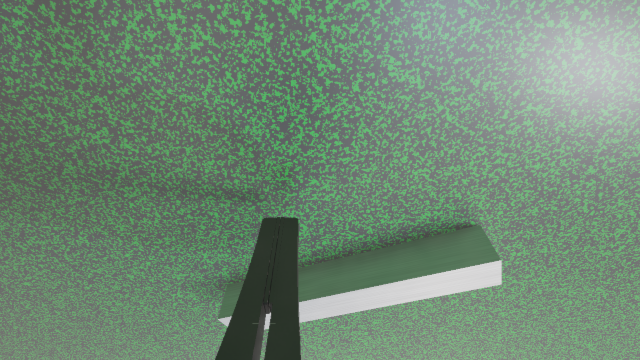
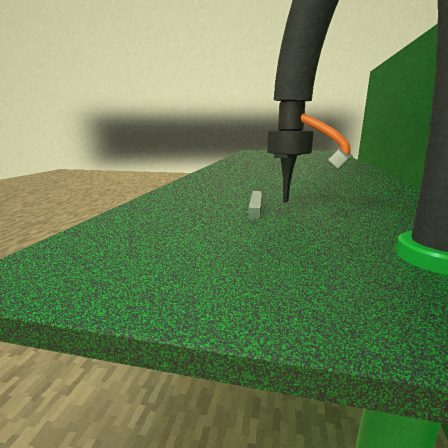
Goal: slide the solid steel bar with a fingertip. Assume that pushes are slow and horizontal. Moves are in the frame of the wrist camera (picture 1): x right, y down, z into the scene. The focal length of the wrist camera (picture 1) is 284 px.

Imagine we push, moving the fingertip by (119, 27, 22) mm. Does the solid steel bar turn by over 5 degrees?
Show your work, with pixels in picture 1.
The push goes from (281, 222) to (543, 273).
In picture 1, it goes mostly right.
The center of mass is at (347, 284). Projected to the push's height, it's at (347, 289).
The push's line passes above the center of mass.
Pushing right, above the center of mass, turns it clockwise.
Answer: Yes

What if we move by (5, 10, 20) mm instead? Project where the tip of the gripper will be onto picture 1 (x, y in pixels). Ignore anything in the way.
(298, 236)
